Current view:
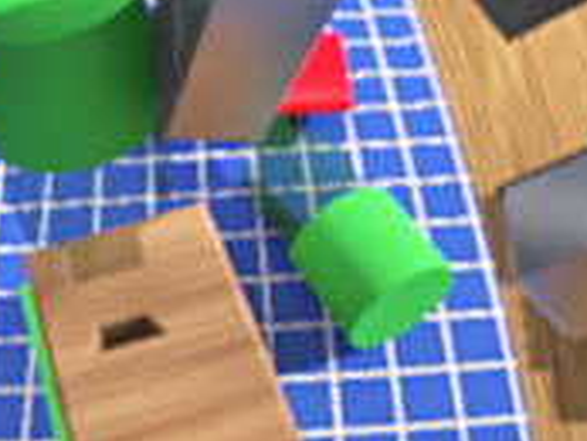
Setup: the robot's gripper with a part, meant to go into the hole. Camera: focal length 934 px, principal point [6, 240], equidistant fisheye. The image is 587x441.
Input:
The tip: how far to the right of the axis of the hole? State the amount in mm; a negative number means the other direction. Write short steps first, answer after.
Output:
Tip at [108, 266], hole at [124, 331]
Gap along the axis ≈ 19.8 mm
Pushed straight in, it lands at [122, 330]
Its miss has a component of 1.7 px to the left
Scale that way ≈ 5.45 px/mm
Offset = 1.7 / 5.45 = 0.3 mm
So: -0.3
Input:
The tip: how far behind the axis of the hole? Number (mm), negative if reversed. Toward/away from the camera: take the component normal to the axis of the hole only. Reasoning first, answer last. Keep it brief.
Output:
Tip at [108, 266], hole at [124, 331]
Gap along the axis ≈ 19.8 mm
Pushed straight in, it lands at [122, 330]
Its miss has a component of 1.0 px away from the viewer
Scale that way ≈ 4.56 px/mm
Offset = 1.0 / 4.56 = 0.2 mm
So: 0.2
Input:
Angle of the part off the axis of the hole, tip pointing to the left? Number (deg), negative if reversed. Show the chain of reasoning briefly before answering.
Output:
Tip at [108, 266]
50 mm back along its center line: [55, 32]
If it were straight, that would be at [53, 33]
The difference has a component of 1.6 px to the right
At about 7.86 px/mm, that's 1.6 / 7.86 = 0.2 mm
Its rear end leans asin(0.2 / 50) = 0° that way
So: 0
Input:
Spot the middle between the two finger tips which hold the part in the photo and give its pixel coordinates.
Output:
[55, 78]
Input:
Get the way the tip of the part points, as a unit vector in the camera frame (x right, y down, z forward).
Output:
[0.21, 0.61, 0.76]
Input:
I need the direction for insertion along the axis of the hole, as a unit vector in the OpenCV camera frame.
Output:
[0.22, 0.61, 0.76]
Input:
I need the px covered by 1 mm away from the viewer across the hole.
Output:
4.6
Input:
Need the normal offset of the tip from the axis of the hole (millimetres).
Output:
0.4
